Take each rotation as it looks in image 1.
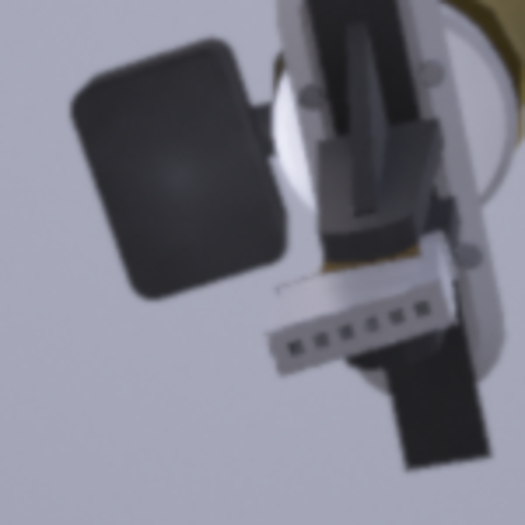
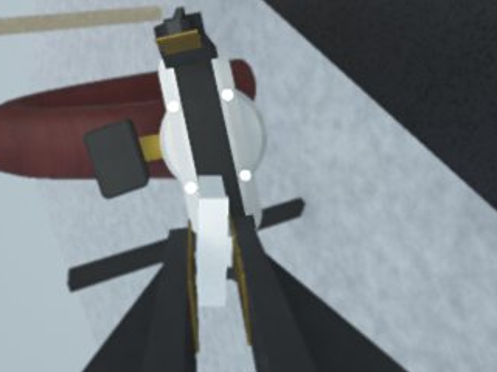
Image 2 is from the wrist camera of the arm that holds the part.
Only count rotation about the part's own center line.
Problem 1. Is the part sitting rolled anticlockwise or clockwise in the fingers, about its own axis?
anticlockwise
